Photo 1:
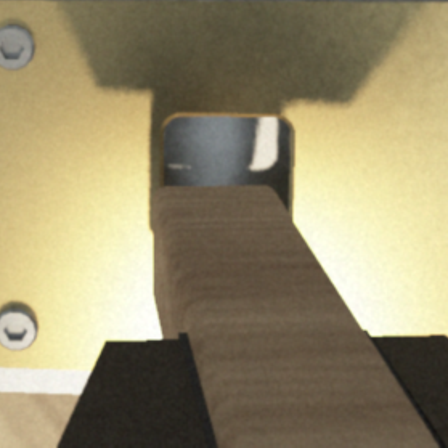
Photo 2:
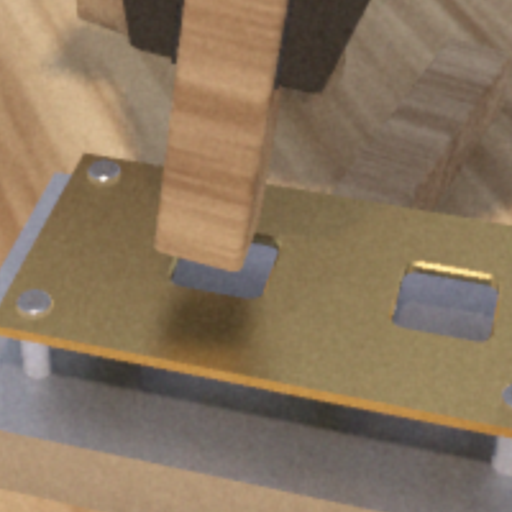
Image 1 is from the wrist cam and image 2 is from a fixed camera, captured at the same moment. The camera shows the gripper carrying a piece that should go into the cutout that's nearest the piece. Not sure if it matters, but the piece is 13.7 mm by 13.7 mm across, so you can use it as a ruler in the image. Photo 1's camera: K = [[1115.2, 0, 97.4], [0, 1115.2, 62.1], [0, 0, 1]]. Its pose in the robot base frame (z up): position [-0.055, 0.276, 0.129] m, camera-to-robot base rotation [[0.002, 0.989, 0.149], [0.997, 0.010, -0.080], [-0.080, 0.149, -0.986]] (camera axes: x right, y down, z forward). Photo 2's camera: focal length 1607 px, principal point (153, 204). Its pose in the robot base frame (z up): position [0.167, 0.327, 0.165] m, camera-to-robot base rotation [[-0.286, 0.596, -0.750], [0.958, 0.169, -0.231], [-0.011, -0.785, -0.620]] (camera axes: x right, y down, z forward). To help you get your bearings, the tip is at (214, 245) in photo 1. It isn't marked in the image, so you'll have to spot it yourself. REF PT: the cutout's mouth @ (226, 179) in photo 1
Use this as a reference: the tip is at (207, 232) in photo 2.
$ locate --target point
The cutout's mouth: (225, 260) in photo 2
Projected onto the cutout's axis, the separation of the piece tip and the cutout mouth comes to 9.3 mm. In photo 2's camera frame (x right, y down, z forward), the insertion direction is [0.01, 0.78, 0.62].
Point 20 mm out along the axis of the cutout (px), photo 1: (233, 229)
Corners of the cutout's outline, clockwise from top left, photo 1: (164, 116), (291, 118), (289, 241), (163, 238)
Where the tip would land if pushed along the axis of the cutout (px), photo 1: (212, 221)

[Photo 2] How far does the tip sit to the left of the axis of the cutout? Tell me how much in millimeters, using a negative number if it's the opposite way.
3

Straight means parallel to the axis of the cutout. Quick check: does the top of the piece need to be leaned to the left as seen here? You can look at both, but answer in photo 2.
Yes.
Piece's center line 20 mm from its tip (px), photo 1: (243, 318)
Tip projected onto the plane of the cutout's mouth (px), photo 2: (206, 278)
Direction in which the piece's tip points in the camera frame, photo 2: [-0.09, 0.74, 0.67]
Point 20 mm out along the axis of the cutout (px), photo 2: (227, 158)

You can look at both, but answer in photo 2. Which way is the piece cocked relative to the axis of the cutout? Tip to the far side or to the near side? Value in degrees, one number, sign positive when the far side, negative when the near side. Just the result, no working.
3

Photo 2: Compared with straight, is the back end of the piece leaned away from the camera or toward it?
Toward the camera

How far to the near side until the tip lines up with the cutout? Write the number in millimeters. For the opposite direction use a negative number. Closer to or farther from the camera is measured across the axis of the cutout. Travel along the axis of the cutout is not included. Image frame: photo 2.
-5
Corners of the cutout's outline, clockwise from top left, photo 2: (192, 223), (281, 239), (259, 298), (166, 281)

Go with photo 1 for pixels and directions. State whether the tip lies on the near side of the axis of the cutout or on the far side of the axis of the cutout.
Far side
